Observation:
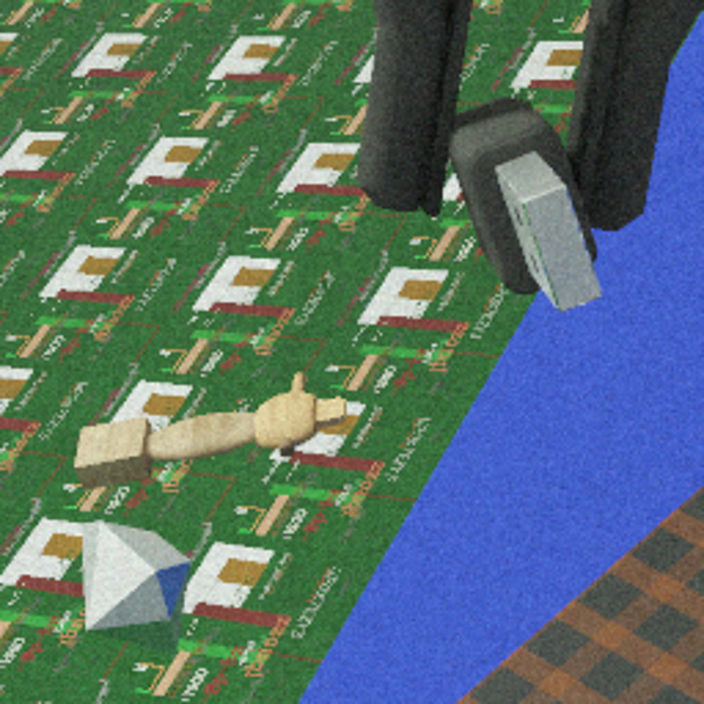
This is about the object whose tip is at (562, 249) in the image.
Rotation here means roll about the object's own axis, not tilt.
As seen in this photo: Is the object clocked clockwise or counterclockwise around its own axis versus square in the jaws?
counterclockwise
